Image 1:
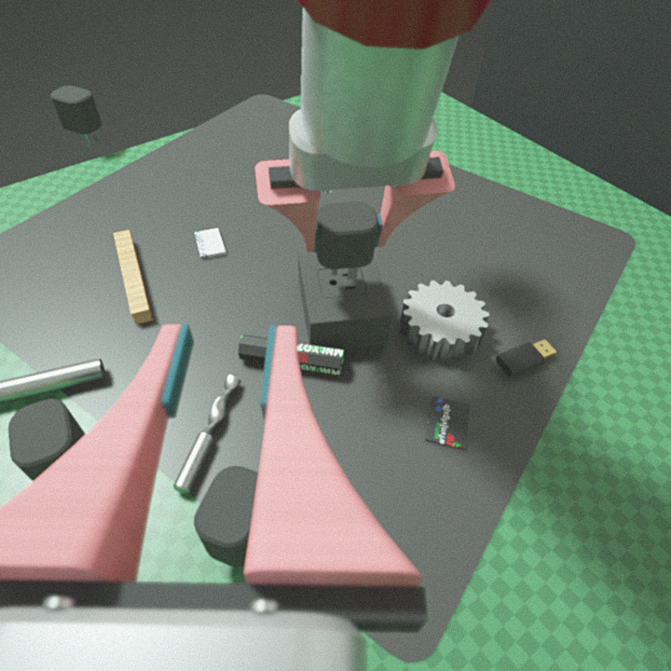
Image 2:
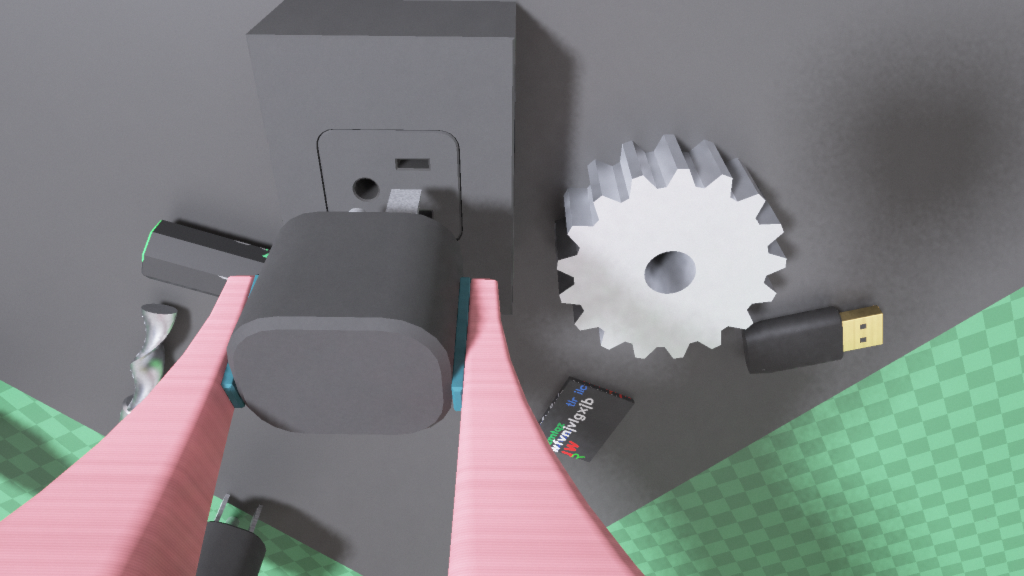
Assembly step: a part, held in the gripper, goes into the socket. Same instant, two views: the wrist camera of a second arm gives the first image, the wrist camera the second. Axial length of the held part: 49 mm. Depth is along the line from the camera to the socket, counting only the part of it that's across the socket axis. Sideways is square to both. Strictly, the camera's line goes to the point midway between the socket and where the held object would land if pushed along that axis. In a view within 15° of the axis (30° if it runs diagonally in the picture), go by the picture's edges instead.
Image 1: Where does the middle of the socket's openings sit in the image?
[341, 281]
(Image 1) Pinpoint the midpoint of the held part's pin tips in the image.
[342, 272]
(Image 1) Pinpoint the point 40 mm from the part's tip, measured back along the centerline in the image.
[346, 228]
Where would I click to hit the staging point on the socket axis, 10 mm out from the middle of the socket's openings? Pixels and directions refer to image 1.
[342, 270]
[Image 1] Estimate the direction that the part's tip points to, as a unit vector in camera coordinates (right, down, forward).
[-0.04, 0.58, 0.81]
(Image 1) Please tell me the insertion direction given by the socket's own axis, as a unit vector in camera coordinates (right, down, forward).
[-0.03, 0.64, 0.77]
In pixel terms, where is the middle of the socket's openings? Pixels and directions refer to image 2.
[392, 190]
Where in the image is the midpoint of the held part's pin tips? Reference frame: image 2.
[385, 216]
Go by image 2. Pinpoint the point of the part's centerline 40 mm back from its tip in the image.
[351, 345]
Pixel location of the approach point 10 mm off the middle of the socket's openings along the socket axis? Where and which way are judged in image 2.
[385, 211]
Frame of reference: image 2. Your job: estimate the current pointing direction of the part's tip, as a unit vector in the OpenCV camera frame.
[0.01, -0.64, 0.77]
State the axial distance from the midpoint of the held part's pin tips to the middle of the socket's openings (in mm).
9.6 mm
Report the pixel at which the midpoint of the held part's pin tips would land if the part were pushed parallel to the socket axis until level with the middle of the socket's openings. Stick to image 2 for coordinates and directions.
[392, 195]
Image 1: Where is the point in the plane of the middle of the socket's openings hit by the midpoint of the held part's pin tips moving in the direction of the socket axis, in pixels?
[342, 283]
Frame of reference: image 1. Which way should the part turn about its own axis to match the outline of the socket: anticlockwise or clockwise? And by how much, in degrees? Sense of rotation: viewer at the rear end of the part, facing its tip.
0°
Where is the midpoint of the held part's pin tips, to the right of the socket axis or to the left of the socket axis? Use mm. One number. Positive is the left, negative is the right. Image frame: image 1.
-0.3
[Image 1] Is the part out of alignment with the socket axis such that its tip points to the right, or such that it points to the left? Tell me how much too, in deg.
left, 1°
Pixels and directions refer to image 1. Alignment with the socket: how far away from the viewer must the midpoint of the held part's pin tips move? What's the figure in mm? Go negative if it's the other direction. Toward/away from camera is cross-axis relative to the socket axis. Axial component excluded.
1.3
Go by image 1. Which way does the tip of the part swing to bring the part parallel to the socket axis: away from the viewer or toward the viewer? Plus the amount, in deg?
toward, 5°
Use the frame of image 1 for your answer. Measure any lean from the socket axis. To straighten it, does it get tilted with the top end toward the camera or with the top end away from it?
Top away
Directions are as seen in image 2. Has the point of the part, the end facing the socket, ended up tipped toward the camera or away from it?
Toward the camera
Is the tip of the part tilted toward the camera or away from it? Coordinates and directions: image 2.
toward
